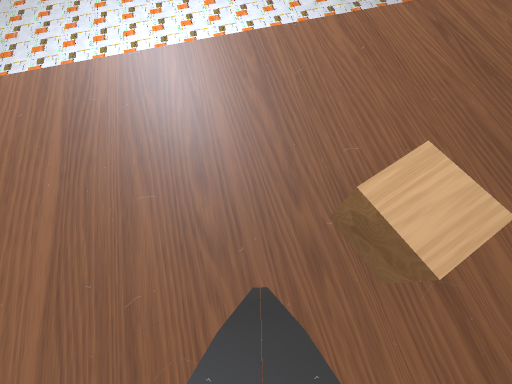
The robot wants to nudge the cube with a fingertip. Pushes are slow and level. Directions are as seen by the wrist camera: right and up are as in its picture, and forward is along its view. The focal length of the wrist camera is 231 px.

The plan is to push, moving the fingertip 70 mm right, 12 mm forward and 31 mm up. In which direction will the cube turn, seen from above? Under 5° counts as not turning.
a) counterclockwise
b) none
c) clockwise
b
